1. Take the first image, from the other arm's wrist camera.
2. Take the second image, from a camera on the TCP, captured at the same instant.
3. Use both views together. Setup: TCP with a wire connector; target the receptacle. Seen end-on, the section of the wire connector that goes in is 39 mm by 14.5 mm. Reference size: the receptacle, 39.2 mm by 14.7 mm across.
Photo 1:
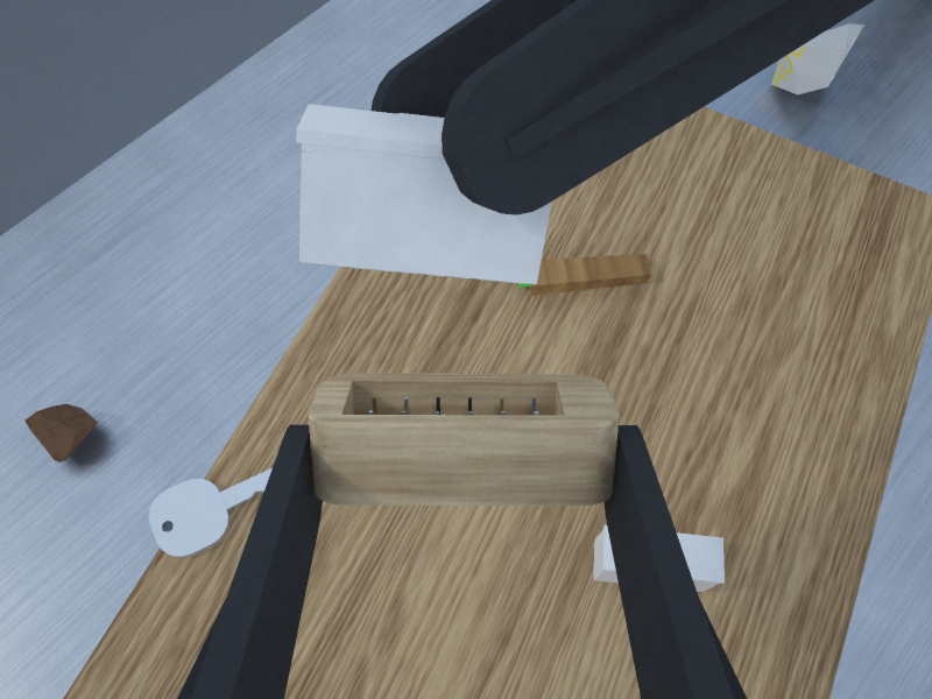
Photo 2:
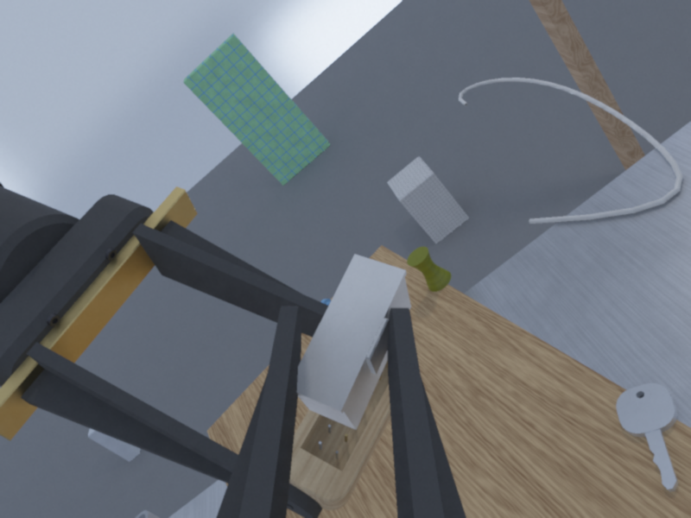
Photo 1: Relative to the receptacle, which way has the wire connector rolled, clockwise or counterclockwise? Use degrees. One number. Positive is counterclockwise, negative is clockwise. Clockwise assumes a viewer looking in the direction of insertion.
3
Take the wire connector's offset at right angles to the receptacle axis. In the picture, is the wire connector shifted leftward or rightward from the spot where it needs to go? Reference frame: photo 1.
It's shifted leftward.
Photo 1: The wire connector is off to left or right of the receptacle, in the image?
Left
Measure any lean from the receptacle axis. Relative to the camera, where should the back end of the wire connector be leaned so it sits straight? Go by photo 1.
Away from the camera
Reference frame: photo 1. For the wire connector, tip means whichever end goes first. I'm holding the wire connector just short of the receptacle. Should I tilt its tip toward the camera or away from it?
Toward the camera.
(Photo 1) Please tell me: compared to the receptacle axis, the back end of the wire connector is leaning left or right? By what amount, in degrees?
6° right
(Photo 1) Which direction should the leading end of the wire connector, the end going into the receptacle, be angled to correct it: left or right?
right
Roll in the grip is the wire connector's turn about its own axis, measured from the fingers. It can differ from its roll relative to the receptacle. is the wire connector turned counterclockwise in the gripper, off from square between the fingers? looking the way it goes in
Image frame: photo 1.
no
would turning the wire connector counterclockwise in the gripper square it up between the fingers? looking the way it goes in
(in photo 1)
yes
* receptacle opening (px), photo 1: (453, 397)
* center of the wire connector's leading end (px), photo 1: (419, 256)
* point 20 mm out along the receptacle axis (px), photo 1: (453, 293)
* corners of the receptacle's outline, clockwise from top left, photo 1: (352, 381), (556, 381), (565, 415), (341, 414)
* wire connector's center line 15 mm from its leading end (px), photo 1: (428, 172)
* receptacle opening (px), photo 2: (351, 404)
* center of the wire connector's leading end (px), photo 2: (361, 357)
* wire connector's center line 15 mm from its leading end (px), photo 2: (352, 337)
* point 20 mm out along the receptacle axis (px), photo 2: (352, 382)
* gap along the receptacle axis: 26.6 mm
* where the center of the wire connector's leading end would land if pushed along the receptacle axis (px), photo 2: (359, 388)
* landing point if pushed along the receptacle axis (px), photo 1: (422, 398)
